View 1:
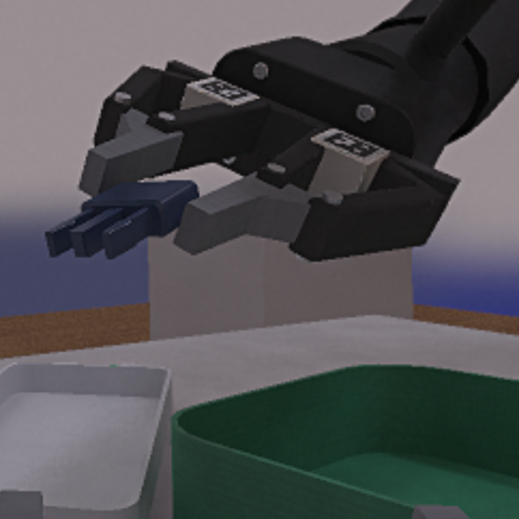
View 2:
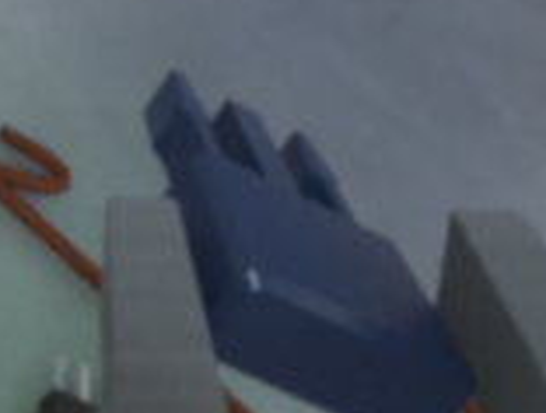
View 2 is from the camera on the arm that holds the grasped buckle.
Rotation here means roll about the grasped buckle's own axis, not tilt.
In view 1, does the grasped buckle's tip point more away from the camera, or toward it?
toward

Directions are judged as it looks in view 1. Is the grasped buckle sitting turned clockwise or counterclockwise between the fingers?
counterclockwise

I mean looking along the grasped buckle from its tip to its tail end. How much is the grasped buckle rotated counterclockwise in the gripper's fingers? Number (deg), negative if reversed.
28

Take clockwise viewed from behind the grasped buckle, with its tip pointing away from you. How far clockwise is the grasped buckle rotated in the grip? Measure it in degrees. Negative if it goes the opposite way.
28

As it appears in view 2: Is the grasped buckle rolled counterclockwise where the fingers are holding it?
no
